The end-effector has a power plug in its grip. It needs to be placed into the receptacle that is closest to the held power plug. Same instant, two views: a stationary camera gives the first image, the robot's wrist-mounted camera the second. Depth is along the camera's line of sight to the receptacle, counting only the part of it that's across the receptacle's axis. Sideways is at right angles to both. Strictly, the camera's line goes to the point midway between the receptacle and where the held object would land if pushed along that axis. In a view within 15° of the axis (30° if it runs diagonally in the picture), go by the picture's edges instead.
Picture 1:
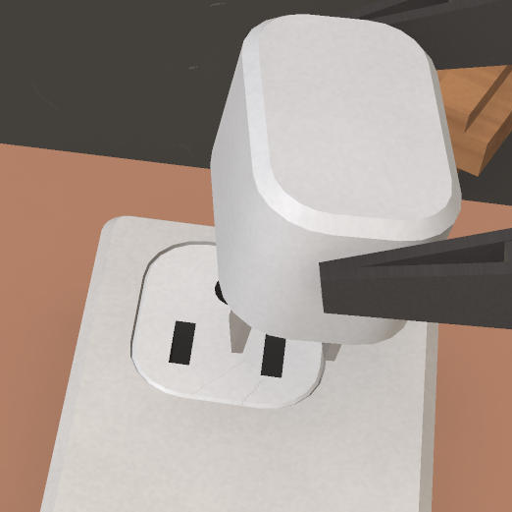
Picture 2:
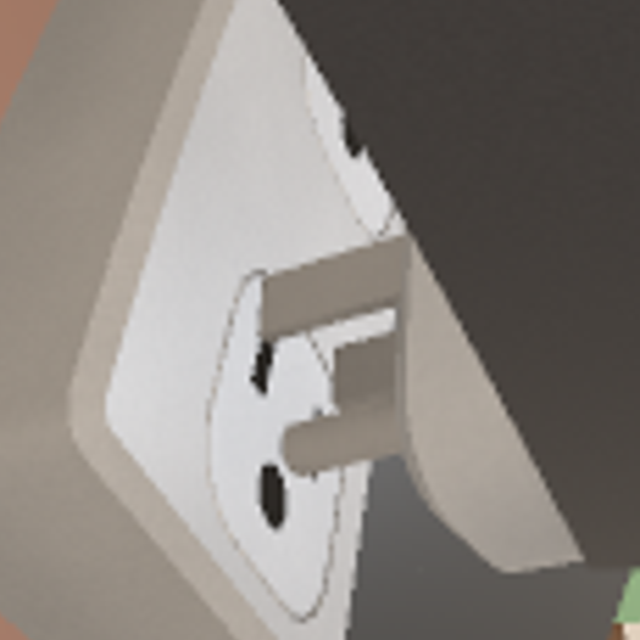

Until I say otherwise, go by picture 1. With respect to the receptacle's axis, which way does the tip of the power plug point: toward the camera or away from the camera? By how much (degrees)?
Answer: 0°
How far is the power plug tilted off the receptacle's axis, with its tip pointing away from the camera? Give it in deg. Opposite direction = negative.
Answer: 0
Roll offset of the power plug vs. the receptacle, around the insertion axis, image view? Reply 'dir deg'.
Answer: ccw 10
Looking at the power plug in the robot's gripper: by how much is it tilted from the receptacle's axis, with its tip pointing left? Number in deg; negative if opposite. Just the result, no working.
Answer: 7
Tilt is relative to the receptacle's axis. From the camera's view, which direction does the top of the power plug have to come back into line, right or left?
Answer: Left
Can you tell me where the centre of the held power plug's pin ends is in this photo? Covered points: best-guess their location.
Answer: [277, 311]
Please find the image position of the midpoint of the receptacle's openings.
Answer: [231, 321]
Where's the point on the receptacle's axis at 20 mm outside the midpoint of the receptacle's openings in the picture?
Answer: [245, 222]
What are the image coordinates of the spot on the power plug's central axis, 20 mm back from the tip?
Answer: [314, 213]
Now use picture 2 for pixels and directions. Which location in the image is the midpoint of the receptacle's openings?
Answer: [282, 445]
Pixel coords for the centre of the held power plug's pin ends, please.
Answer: [295, 394]
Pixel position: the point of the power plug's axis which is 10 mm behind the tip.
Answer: [400, 366]
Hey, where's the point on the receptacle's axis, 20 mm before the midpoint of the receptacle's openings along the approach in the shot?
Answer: [498, 411]
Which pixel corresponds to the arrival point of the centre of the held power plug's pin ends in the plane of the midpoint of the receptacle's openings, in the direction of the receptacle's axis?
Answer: [256, 402]
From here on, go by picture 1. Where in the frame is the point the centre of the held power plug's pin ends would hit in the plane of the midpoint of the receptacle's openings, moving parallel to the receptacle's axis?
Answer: [274, 328]
